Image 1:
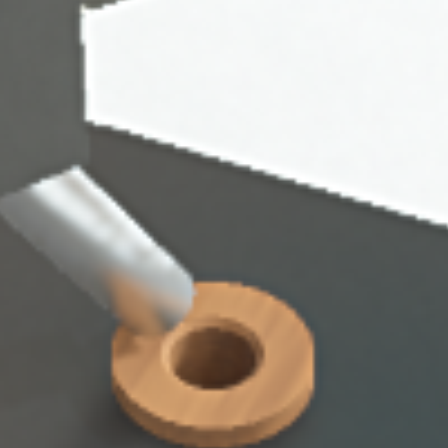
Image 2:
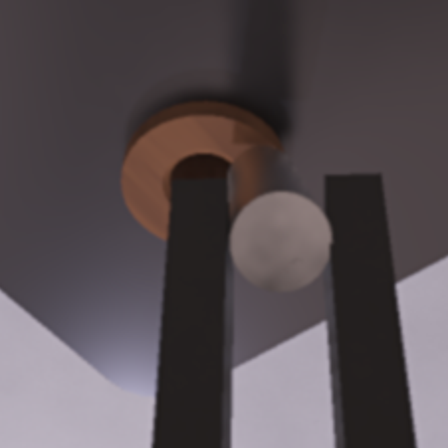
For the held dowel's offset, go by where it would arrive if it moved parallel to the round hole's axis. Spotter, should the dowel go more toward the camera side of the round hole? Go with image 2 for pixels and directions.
No

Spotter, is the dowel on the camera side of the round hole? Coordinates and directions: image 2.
Yes

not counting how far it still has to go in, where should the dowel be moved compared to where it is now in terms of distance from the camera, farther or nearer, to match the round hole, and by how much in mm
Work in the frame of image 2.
farther, 3.4 mm

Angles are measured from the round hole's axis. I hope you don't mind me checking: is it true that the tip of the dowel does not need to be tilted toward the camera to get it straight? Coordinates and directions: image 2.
No

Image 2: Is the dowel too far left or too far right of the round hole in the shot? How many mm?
Right, 9.1 mm
